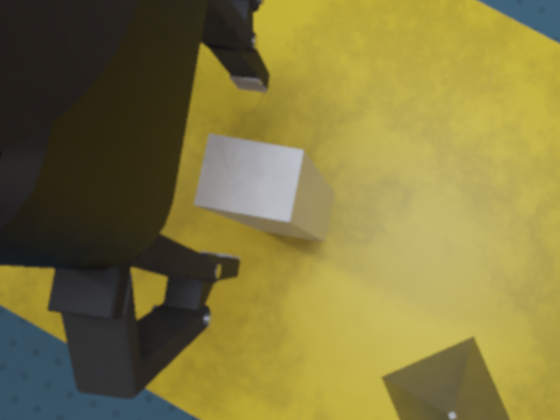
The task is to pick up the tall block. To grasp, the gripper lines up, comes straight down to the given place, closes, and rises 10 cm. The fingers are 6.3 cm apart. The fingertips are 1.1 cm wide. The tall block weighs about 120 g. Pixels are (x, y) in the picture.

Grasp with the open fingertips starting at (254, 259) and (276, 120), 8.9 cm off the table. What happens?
It's held firmly, and lifts cleanly.
